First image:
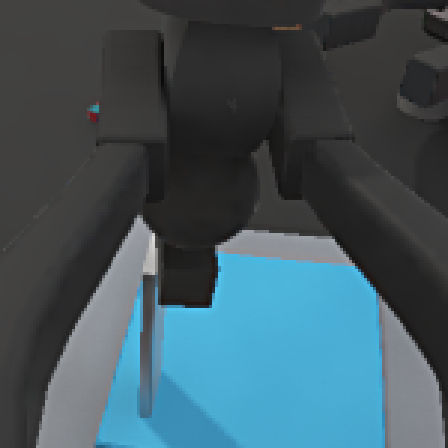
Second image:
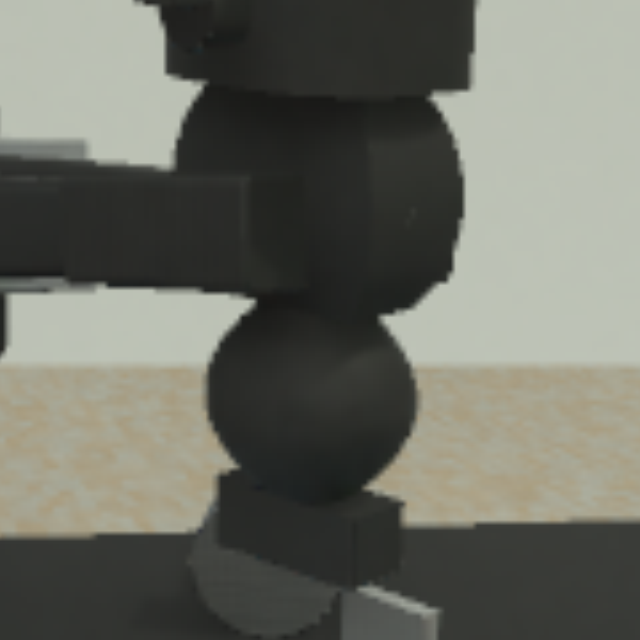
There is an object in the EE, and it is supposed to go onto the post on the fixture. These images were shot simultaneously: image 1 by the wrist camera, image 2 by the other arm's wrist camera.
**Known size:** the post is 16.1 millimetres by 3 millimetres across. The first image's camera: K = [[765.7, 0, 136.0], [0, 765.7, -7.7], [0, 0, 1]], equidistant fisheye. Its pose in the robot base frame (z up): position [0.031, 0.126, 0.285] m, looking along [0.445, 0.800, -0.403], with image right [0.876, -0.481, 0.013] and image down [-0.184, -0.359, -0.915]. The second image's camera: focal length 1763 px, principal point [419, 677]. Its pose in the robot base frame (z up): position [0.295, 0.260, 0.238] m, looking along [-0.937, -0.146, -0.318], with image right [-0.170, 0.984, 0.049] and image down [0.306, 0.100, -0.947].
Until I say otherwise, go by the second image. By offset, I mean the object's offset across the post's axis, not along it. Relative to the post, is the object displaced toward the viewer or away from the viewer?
Away from the viewer

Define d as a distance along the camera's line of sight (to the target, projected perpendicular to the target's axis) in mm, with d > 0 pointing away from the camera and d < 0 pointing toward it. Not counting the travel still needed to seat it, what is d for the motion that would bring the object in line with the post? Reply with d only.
-3.0

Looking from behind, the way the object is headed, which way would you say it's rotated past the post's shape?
Counterclockwise.

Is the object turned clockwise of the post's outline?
No.

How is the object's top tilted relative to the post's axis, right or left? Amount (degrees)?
0°

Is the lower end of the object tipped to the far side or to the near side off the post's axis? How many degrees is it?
6° to the far side

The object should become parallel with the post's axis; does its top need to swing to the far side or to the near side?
far side

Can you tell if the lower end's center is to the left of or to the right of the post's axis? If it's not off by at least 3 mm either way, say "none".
left

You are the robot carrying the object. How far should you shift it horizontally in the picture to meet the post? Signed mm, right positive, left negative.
+10.3 mm
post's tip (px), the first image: [156, 246]
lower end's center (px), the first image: [181, 267]
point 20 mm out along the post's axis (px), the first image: [159, 167]
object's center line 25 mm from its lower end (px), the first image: [199, 156]
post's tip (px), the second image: [390, 597]
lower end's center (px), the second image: [307, 558]
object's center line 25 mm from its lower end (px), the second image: [311, 357]
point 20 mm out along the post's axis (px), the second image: [397, 435]
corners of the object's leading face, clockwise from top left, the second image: [213, 544], [266, 526], [403, 572], [351, 593]
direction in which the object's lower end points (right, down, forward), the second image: [-0.05, 0.91, 0.41]
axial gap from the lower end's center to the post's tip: 0.0037 m
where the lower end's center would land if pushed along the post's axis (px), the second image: [306, 587]
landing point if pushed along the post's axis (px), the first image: [180, 280]

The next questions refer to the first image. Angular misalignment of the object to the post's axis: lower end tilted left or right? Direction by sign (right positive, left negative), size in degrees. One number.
-4

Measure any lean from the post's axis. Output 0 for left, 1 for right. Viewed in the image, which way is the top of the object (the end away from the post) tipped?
1

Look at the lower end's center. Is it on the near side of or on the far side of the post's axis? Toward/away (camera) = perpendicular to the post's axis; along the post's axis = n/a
near side

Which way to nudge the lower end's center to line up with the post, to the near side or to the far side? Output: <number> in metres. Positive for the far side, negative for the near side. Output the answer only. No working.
0.0095
